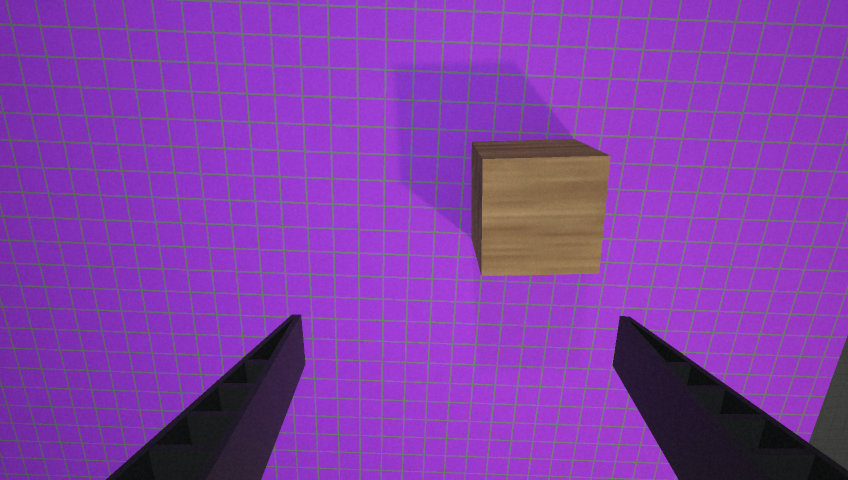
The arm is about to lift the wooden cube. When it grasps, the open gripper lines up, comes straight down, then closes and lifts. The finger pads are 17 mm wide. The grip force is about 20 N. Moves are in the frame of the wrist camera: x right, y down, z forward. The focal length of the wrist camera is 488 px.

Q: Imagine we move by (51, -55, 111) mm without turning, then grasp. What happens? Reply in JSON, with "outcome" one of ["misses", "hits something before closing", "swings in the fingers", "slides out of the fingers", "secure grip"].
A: {"outcome": "secure grip"}

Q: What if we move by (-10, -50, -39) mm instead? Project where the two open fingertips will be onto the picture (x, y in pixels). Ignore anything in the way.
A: (215, 151) and (639, 152)

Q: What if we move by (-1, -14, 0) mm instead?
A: (301, 294) and (613, 296)

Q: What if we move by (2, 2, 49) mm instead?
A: (337, 321) and (572, 322)

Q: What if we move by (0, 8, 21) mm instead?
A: (318, 351) and (591, 352)

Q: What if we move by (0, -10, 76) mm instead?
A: (344, 285) and (551, 285)

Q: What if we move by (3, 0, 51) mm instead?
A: (342, 314) and (574, 315)

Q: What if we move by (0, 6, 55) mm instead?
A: (335, 327) and (564, 328)

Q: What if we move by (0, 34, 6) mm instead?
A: (308, 443) and (608, 445)
